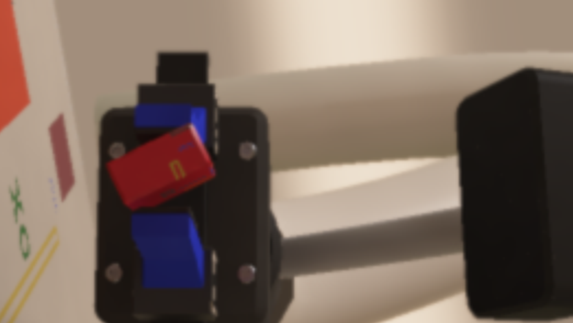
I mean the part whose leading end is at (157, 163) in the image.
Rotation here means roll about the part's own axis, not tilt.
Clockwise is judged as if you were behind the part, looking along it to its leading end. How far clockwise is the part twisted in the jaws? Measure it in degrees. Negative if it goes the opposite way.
+27
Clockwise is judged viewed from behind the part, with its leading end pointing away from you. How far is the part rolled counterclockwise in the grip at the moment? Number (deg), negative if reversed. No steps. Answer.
-27
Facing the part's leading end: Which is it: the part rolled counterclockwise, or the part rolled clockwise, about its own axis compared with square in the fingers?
counterclockwise
